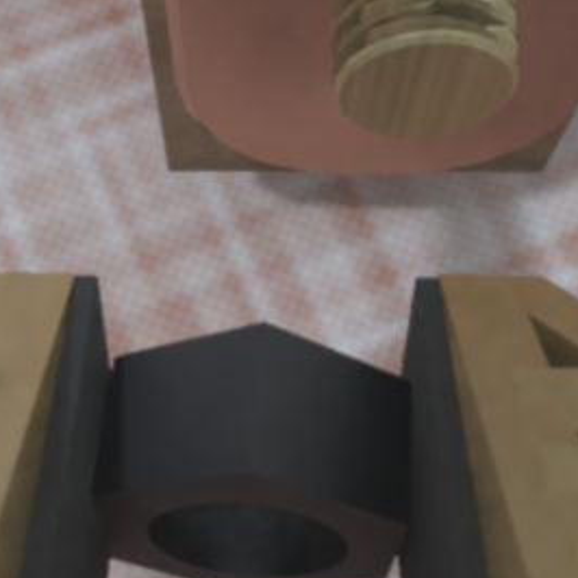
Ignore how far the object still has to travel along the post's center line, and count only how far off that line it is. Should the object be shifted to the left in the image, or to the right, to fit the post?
It should be shifted to the right.
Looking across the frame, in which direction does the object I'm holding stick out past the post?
To the left.
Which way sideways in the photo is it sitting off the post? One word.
left
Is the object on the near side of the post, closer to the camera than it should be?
No
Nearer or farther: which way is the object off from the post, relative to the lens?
Farther
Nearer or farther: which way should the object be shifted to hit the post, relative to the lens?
Nearer
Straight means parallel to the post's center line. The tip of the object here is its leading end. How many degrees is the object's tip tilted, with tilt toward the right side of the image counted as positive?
4°
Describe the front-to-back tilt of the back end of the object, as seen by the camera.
Leaning toward the camera
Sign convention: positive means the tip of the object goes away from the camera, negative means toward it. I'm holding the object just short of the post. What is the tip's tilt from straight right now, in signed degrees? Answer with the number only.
13
